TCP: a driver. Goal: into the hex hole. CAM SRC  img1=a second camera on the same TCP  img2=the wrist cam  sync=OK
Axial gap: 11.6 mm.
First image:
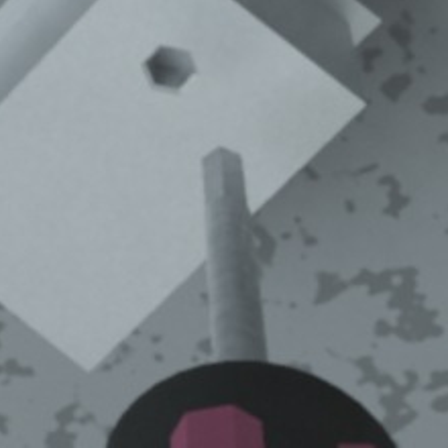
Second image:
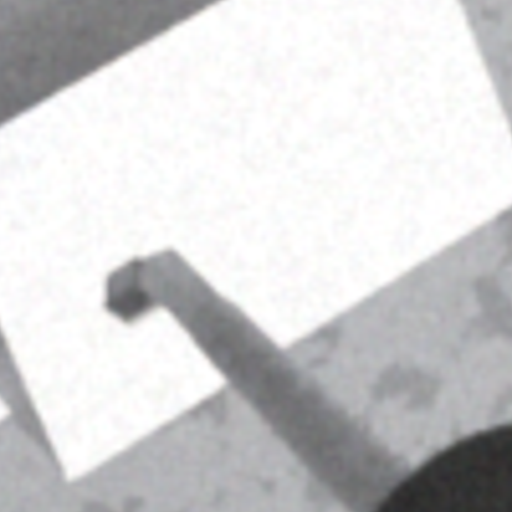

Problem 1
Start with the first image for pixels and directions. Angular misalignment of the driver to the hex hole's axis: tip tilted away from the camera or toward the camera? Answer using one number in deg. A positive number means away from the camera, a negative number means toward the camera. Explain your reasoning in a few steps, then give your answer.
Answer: If it were straight, the driver would be seen about 29° from end-on
It's seen about 26° from end-on
Its tail end leans 29 - 26 = 3° toward the camera, so its tip points away from the camera
Answer: 3
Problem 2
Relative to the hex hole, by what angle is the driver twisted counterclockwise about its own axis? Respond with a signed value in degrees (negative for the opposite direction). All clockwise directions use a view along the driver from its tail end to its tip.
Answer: -12
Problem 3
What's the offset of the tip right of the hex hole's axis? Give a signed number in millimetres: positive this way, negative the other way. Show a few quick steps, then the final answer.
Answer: Tip at [222, 165], hex hole at [170, 70]
Gap along the axis ≈ 11.6 mm
Pushed straight in, it lands at [219, 105]
Its miss has a component of 48.2 px right
Scale that way ≈ 10.72 px/mm
Offset = 48.2 / 10.72 = 4.5 mm
Answer: 4.5
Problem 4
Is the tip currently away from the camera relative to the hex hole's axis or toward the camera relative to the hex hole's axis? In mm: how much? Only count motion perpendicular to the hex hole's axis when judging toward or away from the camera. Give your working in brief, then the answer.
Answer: The first image: tip at [222, 165], hex hole at [170, 70]
The second image: tip at [162, 271], hex hole at [133, 291]
Let g be the gap along the axis, d the offset away from the first image's camera, and s the offset to the right in the first image
s ≈ 4.5 mm
In the first image it looks 8.3 mm out along the axis: 0.44 g + 0.9 d - 0.02 s = 8.3
In the second image it looks 0.7 mm out along the axis: 0.47 g - 0.25 d - 0.84 s = 0.7
Solving: g = 11.5 mm, d = 3.7 mm
Answer: Away, 3.7 mm
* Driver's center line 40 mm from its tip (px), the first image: [245, 415]
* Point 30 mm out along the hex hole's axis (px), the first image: [171, 235]
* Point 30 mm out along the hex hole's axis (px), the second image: [316, 440]
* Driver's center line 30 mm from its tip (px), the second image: [347, 456]
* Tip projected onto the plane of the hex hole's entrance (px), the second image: [100, 223]
